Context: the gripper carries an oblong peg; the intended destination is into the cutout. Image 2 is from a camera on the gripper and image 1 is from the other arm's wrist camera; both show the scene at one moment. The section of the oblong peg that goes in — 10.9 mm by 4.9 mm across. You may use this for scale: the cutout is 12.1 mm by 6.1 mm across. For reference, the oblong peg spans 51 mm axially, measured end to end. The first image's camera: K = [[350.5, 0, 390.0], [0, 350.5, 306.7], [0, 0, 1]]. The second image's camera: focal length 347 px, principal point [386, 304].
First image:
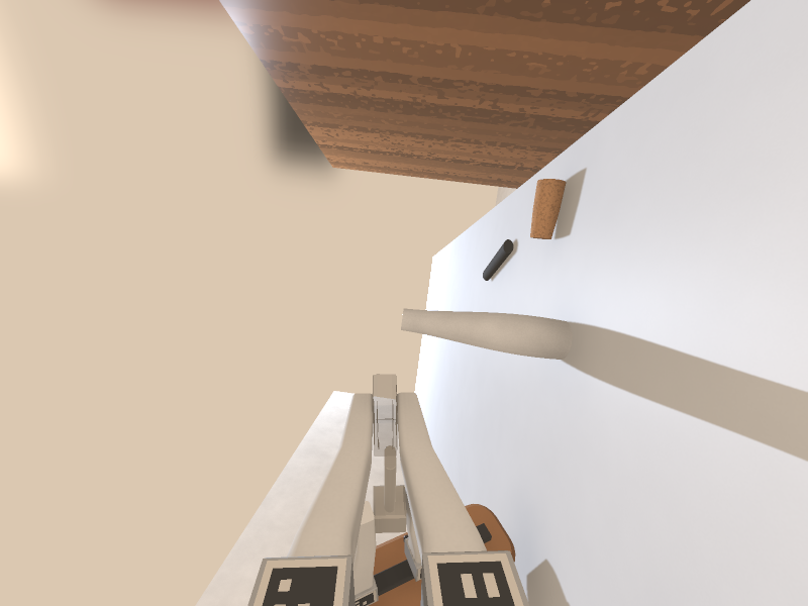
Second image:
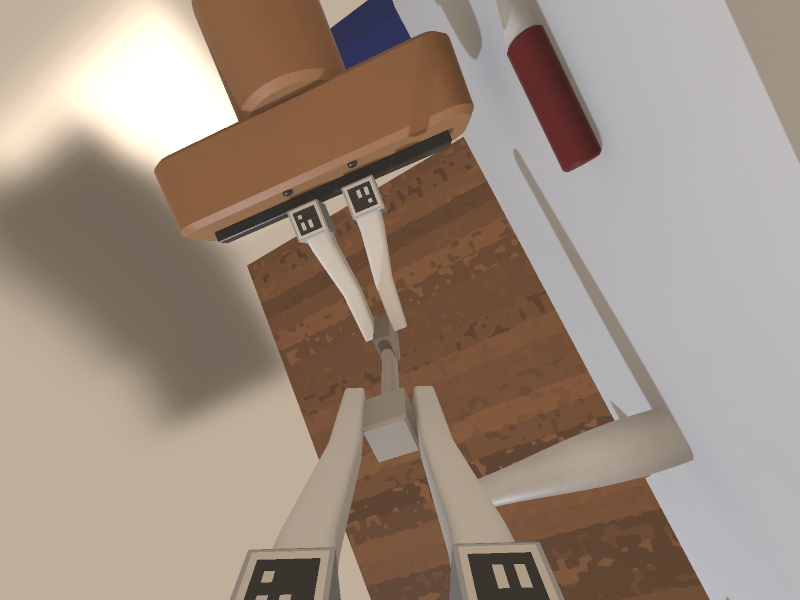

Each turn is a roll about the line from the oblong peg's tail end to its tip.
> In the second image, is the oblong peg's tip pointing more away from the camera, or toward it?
away

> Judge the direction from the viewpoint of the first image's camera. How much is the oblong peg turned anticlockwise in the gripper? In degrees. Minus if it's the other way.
-20

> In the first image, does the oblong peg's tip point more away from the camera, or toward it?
toward

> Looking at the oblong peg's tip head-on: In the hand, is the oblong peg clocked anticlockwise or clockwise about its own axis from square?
clockwise

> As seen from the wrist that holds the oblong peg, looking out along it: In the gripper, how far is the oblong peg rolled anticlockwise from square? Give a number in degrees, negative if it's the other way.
20

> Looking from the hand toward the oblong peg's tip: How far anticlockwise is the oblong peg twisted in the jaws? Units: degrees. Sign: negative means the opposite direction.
20
